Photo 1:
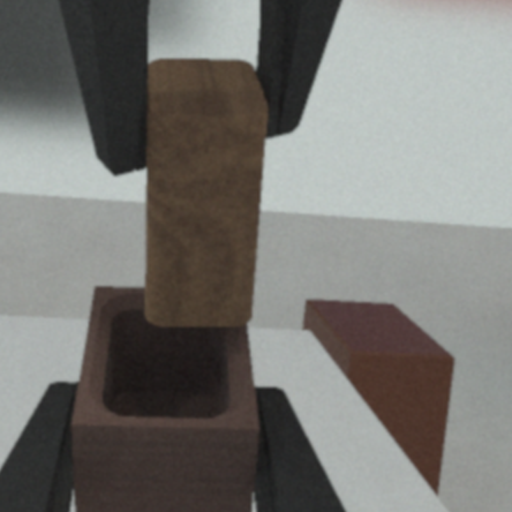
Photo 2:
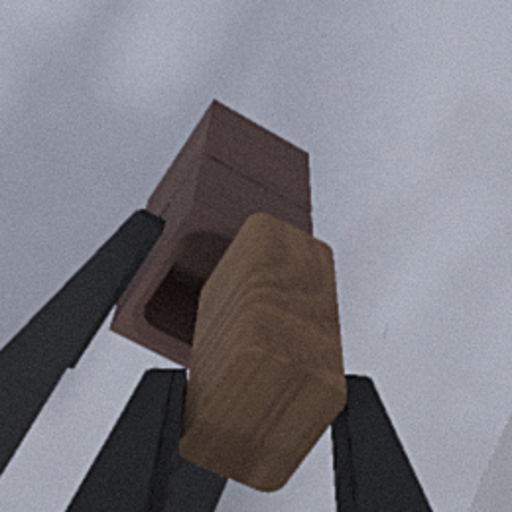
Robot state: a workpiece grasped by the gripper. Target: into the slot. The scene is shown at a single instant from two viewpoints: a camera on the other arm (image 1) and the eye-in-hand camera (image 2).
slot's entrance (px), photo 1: (167, 349)
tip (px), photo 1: (195, 284)
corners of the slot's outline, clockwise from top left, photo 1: (113, 299), (224, 302), (232, 409), (99, 406)
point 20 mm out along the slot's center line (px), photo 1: (170, 246)
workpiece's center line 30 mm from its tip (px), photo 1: (202, 132)
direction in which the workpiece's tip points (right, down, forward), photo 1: [-0.02, 0.92, 0.39]
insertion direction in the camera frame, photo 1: [-0.02, 0.92, 0.39]
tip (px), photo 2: (266, 274)
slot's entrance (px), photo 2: (210, 302)
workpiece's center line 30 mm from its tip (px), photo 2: (262, 384)
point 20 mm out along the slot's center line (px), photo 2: (201, 371)
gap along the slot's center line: 3.4 mm
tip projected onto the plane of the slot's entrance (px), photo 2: (267, 264)
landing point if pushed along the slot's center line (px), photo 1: (195, 299)
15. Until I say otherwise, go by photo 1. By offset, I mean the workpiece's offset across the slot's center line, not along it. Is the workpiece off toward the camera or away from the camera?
away from the camera
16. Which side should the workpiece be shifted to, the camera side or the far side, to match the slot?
The camera side, 13.1 mm.
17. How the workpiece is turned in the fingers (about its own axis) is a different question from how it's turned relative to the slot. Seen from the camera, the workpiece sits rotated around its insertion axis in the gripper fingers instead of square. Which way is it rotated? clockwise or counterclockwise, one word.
clockwise
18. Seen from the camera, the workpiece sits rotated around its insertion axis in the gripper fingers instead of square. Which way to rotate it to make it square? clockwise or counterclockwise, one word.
counterclockwise
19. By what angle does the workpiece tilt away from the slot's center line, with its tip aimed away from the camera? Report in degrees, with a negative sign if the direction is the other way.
0
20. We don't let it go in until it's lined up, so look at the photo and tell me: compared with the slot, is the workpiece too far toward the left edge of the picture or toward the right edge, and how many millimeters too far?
Toward the right edge, 4.5 mm
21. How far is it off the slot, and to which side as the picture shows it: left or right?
4.5 mm to the right
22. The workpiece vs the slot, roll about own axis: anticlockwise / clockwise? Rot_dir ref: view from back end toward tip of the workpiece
anticlockwise
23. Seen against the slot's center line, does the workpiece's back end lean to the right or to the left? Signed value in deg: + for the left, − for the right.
0
